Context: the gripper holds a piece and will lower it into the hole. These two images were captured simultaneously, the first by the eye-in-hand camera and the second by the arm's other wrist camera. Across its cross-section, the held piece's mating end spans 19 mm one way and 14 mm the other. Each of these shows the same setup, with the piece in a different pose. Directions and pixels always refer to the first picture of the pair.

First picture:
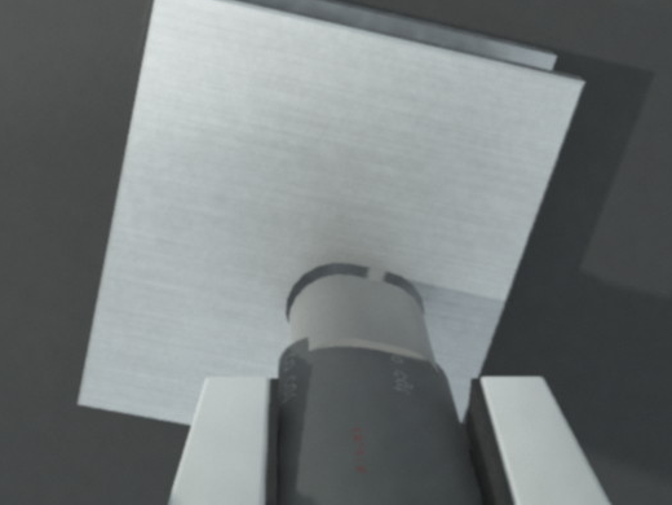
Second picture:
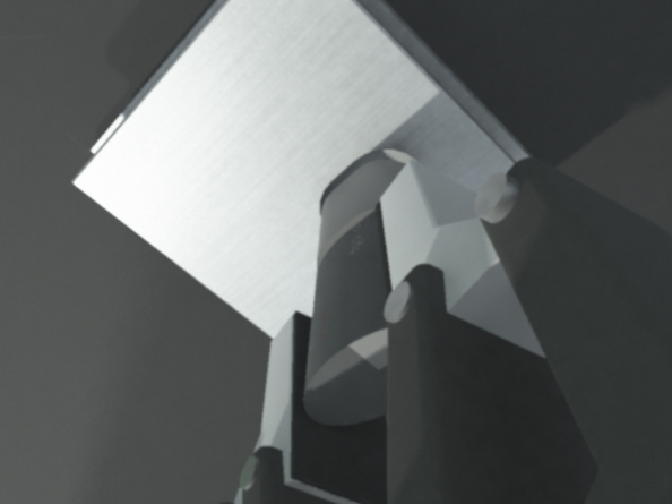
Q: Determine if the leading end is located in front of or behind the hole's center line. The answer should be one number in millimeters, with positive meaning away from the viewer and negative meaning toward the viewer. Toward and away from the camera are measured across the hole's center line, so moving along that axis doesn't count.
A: 0.1
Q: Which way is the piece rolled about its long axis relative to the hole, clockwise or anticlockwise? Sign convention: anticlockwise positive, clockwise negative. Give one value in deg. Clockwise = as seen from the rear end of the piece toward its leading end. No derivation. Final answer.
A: 0.0
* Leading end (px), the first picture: (356, 319)

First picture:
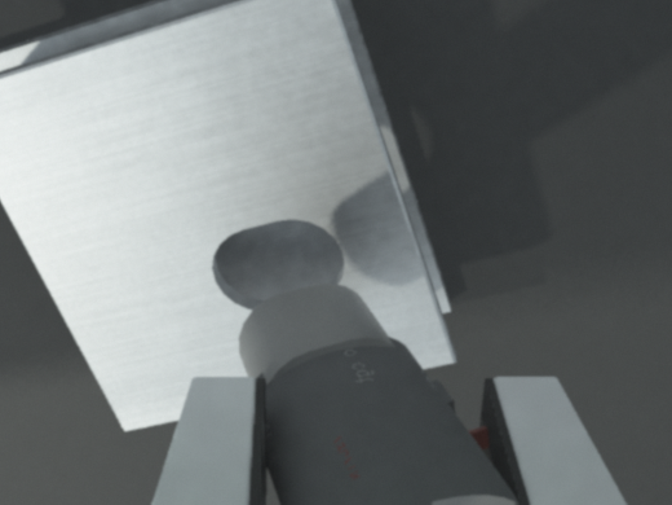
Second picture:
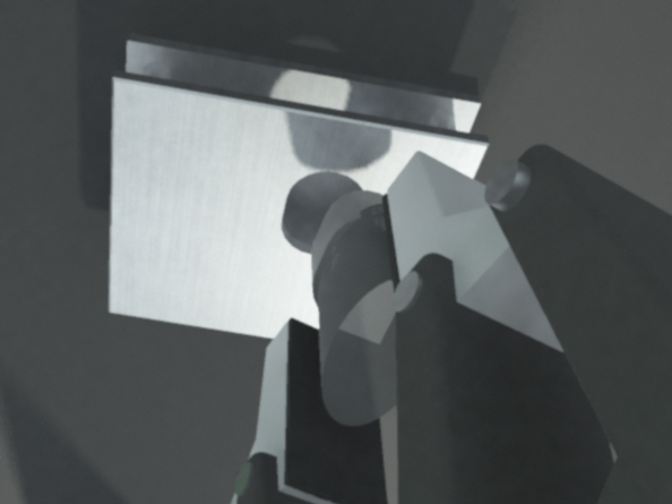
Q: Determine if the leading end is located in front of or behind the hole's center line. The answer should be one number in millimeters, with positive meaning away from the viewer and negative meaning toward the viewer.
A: 3.6
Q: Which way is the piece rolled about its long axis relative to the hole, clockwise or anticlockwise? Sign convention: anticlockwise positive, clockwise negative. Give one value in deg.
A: -11.0
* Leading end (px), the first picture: (303, 331)

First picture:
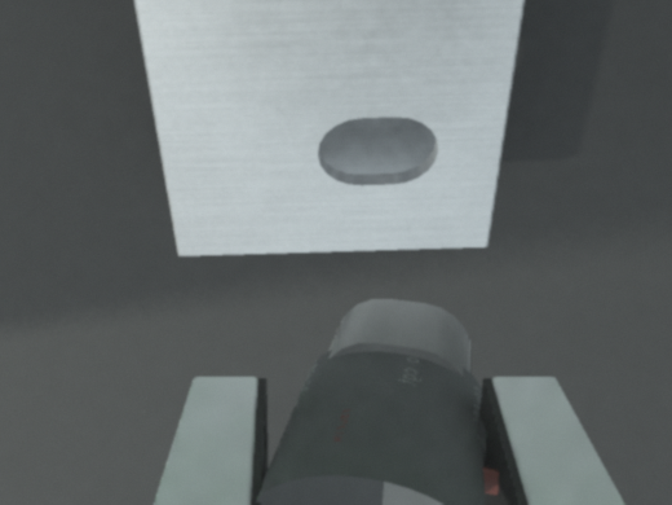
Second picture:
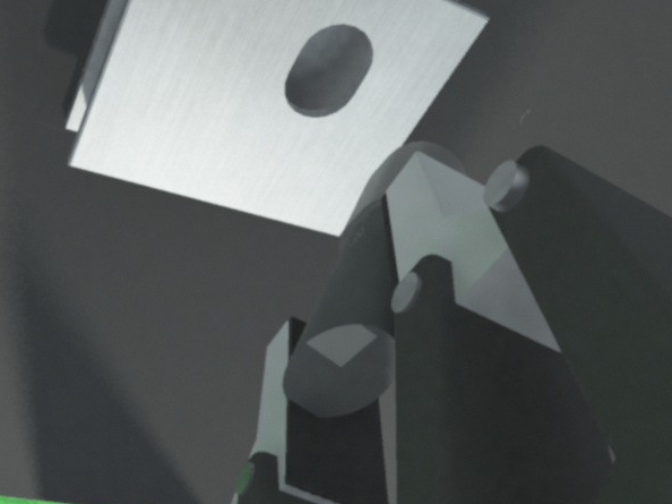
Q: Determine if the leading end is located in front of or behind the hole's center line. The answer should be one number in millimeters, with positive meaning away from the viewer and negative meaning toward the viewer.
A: 6.7
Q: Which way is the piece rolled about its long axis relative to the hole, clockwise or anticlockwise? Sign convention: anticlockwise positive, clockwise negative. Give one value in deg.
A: -2.0
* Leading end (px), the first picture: (403, 345)

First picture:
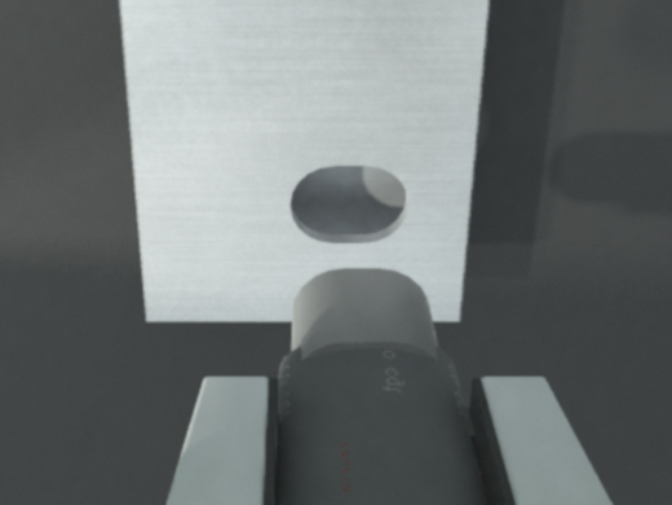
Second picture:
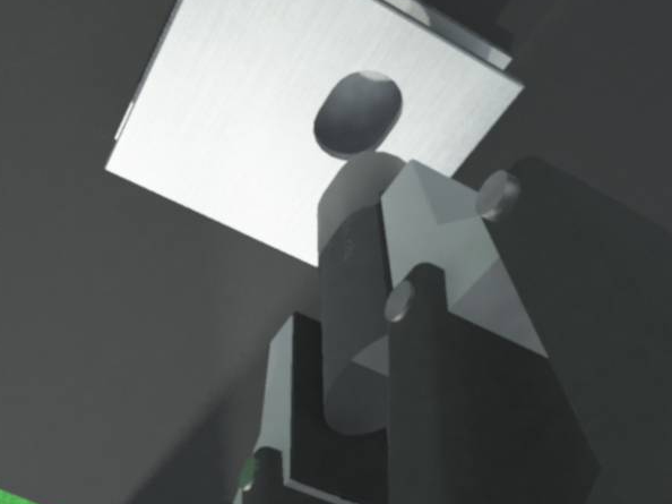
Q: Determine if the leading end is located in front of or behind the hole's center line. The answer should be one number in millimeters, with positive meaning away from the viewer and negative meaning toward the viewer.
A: 0.0
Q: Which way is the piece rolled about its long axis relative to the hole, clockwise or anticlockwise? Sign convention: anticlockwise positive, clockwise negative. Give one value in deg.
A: 0.0
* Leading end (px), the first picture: (360, 308)

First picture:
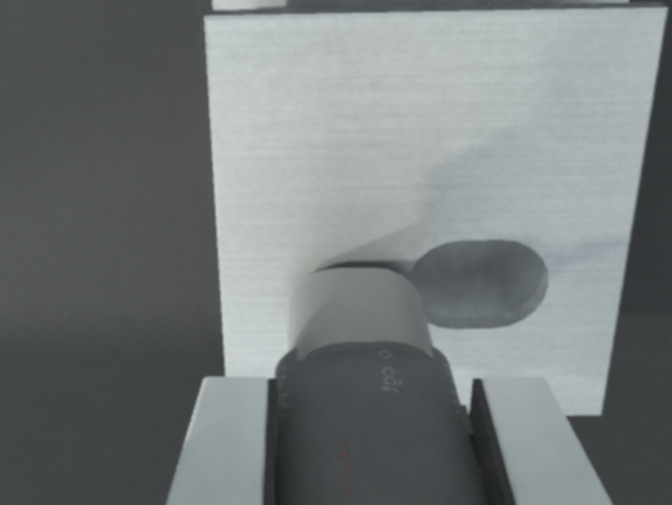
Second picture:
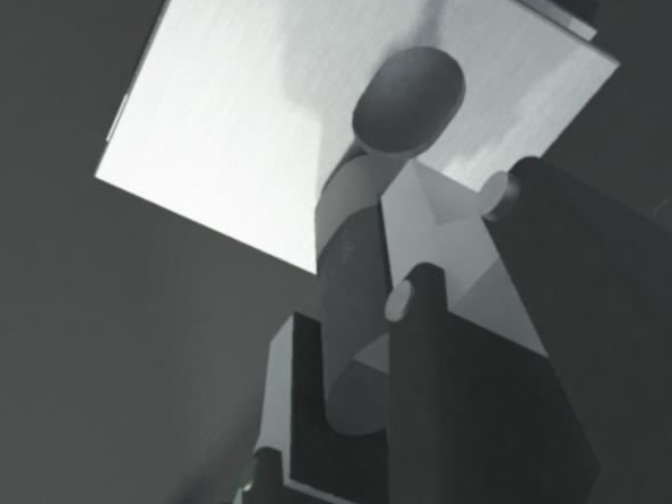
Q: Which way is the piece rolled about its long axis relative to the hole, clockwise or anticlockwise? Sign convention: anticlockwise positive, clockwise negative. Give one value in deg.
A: -0.8
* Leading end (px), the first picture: (353, 308)
